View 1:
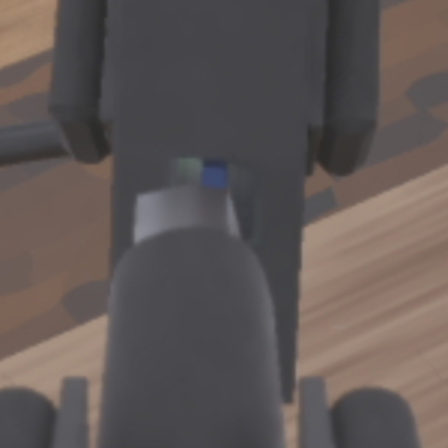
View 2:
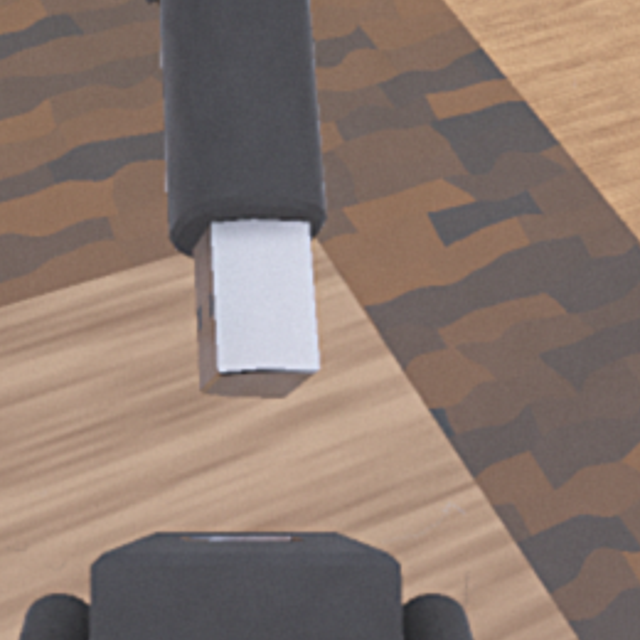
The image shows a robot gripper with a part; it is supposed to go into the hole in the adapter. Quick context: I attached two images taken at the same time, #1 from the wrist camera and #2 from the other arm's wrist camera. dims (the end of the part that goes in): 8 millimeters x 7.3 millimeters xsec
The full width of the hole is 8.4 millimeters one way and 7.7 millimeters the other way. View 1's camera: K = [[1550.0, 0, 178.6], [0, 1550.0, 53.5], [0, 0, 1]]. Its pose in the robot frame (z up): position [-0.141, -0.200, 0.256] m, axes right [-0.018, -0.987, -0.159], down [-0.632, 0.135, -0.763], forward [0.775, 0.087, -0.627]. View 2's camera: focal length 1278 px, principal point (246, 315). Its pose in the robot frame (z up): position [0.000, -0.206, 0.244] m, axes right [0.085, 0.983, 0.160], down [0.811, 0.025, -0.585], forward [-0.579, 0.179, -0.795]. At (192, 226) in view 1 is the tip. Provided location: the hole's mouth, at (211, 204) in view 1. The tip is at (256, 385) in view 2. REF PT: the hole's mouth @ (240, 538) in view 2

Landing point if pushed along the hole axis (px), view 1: (199, 187)

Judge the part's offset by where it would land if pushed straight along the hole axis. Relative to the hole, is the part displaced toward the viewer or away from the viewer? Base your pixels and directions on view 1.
Toward the viewer

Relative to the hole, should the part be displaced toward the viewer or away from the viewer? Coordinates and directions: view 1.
Away from the viewer
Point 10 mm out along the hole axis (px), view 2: (240, 405)
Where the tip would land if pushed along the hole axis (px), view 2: (256, 539)
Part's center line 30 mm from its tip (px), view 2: (235, 30)
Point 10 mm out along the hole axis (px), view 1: (207, 240)
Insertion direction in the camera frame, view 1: [0.06, -0.20, 0.98]
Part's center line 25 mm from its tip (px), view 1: (193, 399)
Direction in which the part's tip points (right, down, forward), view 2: [0.06, 0.95, -0.30]

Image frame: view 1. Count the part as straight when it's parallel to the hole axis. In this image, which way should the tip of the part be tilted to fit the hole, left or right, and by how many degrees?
Right, 4.1 degrees
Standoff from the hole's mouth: 11.4 mm

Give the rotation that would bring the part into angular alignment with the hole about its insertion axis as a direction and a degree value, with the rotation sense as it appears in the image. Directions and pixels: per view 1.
clockwise 16.3 deg

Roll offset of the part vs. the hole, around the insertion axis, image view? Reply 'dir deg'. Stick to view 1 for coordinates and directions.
ccw 16.3

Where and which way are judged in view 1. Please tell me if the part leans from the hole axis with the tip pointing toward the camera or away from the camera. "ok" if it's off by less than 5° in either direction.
Toward

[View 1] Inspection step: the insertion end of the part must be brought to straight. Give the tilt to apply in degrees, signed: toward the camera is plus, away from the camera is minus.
-9.0°

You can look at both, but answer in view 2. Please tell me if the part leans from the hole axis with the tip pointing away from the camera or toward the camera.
Toward

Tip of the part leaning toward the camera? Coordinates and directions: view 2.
Yes

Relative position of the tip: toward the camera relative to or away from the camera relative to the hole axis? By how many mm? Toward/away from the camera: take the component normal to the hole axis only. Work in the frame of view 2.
Toward, 1.5 mm

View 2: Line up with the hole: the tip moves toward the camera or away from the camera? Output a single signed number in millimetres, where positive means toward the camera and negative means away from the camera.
-1.5
